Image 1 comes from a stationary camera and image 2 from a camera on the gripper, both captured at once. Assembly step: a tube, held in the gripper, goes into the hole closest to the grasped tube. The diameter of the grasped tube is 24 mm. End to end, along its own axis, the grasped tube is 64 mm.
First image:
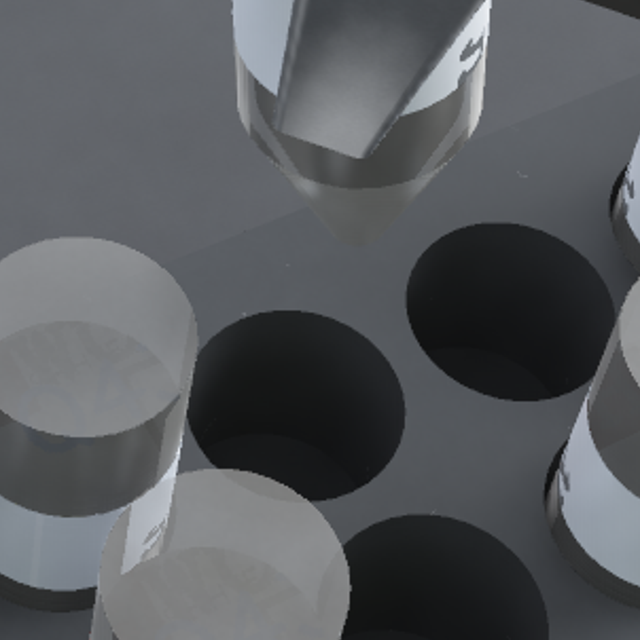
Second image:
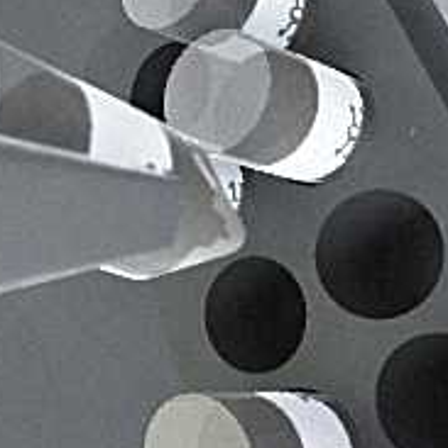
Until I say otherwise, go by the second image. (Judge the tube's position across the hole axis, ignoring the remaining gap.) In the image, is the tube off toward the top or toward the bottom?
Bottom
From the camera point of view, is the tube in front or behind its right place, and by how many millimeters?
Behind, 4 mm
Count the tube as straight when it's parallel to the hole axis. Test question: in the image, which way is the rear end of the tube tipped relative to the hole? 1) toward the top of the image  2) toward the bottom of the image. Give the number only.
1
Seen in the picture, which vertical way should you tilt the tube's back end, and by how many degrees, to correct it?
Down, 8°
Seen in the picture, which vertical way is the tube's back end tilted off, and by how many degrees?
Up, 8°
